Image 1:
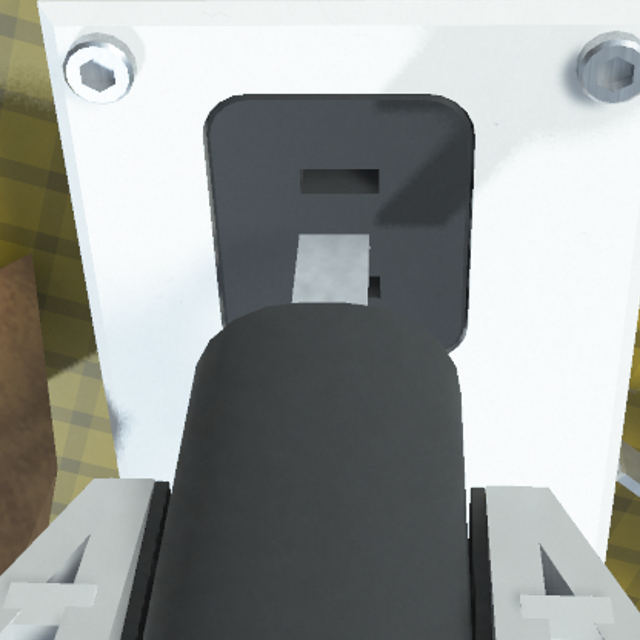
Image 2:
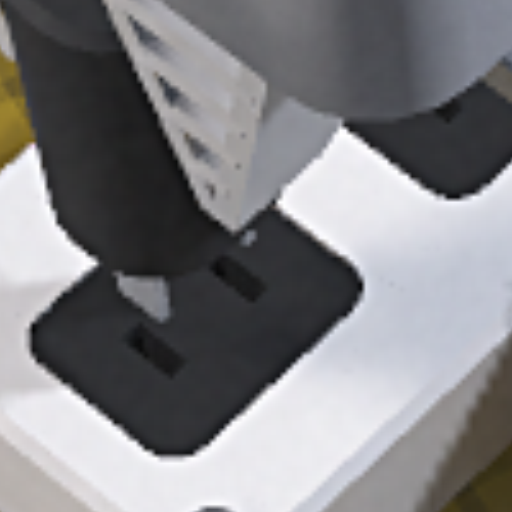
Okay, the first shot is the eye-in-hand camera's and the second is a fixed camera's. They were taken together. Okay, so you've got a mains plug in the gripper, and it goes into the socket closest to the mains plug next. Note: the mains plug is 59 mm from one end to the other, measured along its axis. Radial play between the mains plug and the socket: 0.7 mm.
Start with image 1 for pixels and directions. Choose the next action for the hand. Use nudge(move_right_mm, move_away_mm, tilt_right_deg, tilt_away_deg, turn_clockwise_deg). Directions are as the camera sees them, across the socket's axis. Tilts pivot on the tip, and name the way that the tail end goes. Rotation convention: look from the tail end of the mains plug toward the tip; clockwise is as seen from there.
nudge(-0.1, -0.1, 0, 0, 0)
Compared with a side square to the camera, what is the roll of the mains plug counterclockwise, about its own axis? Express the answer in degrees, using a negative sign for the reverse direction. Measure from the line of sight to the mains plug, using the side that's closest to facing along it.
+5
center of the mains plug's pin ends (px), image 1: (336, 294)
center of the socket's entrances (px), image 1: (341, 235)
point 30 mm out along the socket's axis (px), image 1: (323, 448)
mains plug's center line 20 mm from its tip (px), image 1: (326, 444)
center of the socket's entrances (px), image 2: (195, 312)
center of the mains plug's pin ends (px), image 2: (187, 266)
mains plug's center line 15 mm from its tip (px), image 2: (171, 189)
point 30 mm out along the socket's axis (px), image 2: (166, 161)
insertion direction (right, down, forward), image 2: [0.02, 0.51, 0.86]
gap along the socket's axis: 9.3 mm
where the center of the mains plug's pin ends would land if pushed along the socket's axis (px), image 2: (195, 311)
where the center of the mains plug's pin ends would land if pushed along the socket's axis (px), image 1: (341, 236)
